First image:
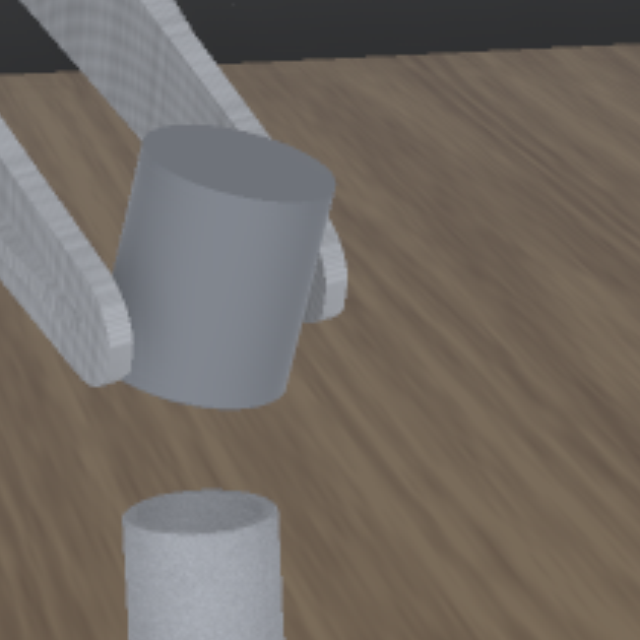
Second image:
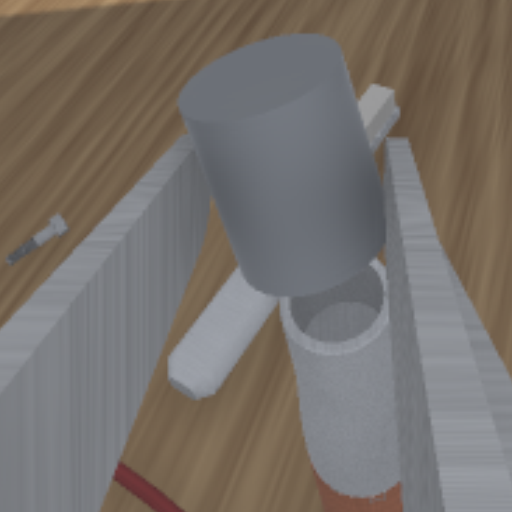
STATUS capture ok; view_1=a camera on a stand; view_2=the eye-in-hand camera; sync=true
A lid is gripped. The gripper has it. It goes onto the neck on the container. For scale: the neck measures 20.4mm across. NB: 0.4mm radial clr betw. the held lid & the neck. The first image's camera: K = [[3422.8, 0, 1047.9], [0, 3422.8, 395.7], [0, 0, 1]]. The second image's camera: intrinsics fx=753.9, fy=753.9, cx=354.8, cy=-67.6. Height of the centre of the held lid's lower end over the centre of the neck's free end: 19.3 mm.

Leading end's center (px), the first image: (191, 368)
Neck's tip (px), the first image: (200, 511)
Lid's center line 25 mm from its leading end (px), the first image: (232, 196)
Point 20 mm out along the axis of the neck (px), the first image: (193, 367)
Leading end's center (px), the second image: (315, 237)
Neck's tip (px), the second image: (336, 296)
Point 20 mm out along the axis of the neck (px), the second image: (321, 221)
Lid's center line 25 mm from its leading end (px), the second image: (269, 102)
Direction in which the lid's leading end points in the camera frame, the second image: [0.26, 0.93, 0.27]
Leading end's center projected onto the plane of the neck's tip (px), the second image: (330, 309)
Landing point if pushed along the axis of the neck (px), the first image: (198, 505)
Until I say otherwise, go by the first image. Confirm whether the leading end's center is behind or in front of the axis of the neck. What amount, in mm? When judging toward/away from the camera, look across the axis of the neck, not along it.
Behind, 3 mm
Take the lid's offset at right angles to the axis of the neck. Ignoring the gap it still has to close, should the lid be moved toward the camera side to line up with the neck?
Yes
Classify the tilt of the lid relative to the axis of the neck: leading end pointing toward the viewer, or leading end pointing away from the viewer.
Away
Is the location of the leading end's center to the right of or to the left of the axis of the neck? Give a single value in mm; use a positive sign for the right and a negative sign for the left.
0
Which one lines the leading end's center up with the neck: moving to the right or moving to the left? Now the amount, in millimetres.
0 mm
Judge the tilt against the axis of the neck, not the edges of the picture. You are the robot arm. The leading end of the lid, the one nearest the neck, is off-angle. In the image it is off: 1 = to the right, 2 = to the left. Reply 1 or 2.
2
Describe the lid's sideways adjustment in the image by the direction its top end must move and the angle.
Left, 14°
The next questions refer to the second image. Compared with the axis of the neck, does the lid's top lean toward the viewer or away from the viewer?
Away
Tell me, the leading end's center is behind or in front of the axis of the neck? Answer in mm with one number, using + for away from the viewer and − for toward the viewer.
-2
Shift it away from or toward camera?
Away
